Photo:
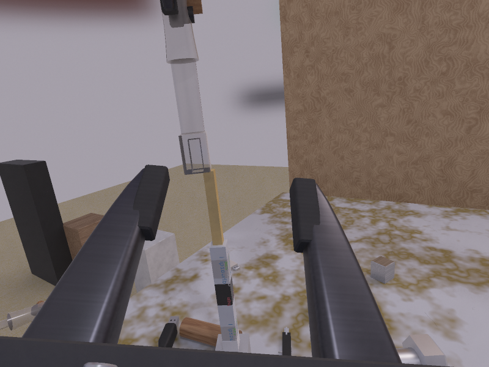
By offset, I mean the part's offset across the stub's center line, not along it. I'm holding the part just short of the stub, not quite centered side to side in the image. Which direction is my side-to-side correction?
Rightward.

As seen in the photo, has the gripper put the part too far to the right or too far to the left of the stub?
It has put it too far to the left.
